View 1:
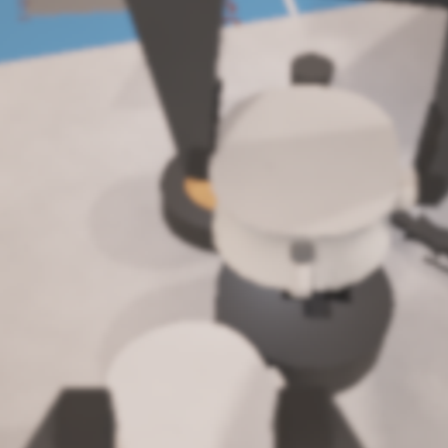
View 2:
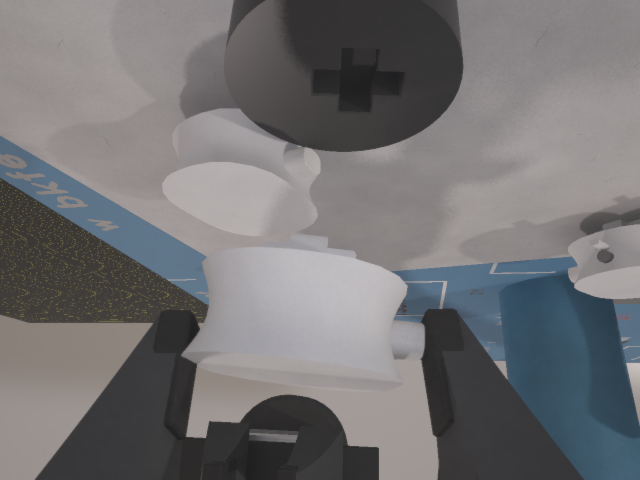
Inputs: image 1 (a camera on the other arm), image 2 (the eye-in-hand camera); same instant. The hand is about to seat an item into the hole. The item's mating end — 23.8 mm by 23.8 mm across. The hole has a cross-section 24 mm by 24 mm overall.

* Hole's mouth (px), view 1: (316, 290)
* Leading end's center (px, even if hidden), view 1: (299, 235)
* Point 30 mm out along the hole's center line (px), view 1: (328, 231)
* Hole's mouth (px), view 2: (357, 84)
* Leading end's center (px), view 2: (309, 251)
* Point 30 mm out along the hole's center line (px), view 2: (355, 181)
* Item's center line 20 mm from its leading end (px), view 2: (300, 327)
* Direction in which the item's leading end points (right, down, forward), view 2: [0.11, -0.92, 0.38]
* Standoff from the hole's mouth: 0.0431 m
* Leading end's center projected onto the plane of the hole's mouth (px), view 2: (317, 117)
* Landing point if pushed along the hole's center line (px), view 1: (285, 321)

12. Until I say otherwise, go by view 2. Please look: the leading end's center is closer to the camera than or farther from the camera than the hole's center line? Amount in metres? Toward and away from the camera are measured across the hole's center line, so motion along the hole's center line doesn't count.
0.0144 m farther

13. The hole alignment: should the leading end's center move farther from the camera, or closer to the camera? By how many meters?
0.0144 m closer

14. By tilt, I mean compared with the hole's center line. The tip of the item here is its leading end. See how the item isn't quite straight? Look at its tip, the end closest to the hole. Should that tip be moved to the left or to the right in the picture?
Left

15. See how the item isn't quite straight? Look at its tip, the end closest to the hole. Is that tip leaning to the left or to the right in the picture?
Right

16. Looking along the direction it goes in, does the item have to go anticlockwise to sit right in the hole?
Yes

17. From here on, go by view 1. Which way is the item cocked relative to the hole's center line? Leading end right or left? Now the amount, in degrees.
4° right

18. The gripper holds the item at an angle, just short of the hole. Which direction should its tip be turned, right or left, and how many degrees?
Left, 4 degrees

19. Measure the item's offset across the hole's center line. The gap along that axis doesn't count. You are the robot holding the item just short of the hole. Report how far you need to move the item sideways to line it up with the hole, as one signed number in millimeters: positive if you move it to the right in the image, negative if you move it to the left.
+8.3 mm

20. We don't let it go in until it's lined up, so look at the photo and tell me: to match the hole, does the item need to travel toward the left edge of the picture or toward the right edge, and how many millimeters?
Toward the right edge, 8.3 mm
